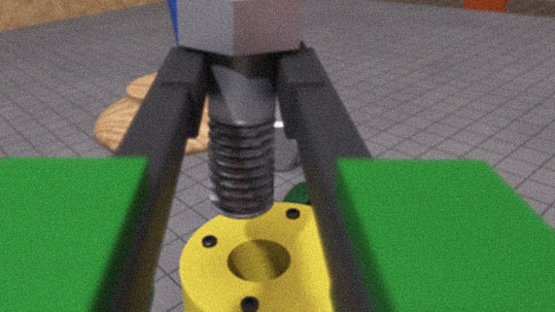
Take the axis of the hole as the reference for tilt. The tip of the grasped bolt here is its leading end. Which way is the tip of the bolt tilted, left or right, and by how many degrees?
Left, 4 degrees

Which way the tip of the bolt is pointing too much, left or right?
It points too much to the left.

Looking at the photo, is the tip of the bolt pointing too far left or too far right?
It's pointing too far left.

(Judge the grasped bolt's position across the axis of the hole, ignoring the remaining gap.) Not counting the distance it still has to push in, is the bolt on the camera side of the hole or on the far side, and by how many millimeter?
On the camera side, 6.4 mm.

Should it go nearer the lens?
No

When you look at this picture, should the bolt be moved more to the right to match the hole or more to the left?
right

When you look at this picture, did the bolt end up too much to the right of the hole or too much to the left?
left
